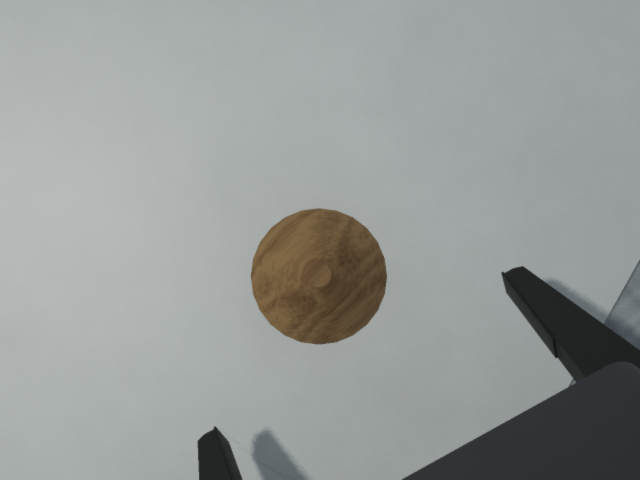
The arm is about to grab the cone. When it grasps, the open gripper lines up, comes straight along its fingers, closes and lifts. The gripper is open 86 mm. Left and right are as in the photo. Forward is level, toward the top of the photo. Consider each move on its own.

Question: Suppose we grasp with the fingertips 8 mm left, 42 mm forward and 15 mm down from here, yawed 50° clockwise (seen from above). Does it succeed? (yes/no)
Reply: no

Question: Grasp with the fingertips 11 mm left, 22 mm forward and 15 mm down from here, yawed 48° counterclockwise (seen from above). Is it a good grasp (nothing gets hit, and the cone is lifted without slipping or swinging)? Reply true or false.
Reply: false

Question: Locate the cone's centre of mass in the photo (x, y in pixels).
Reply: (318, 275)

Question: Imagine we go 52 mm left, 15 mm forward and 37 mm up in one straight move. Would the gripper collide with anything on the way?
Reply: No.
